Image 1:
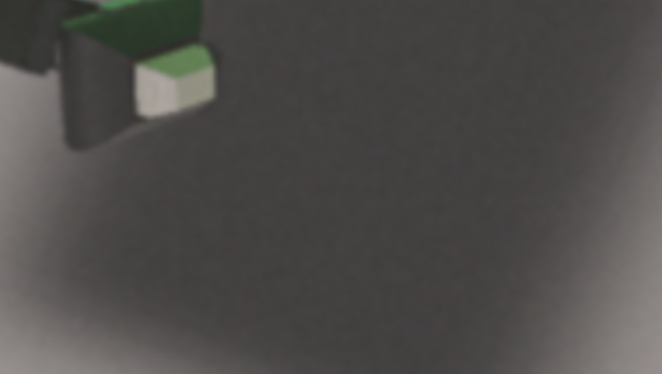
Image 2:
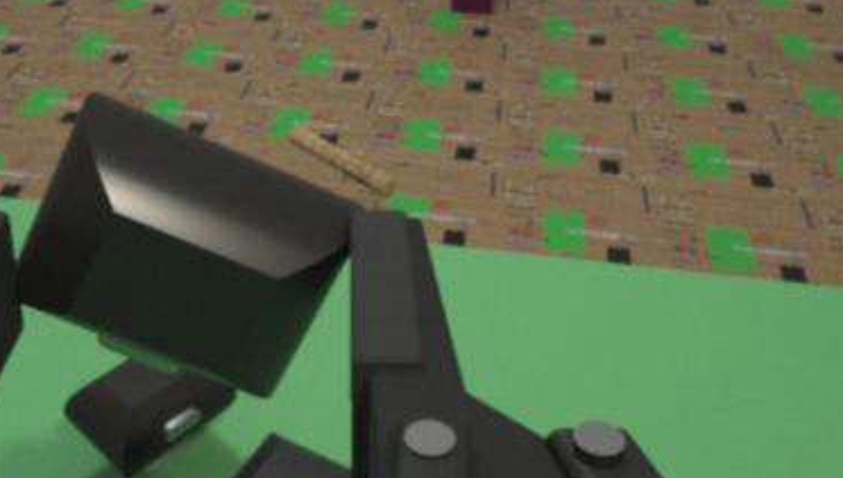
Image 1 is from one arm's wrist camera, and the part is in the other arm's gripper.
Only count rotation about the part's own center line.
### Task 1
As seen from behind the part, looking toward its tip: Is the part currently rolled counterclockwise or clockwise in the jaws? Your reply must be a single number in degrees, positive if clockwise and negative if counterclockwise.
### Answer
26
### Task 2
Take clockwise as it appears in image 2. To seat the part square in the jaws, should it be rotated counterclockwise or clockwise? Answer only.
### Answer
Counterclockwise
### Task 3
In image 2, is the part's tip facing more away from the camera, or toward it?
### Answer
Away
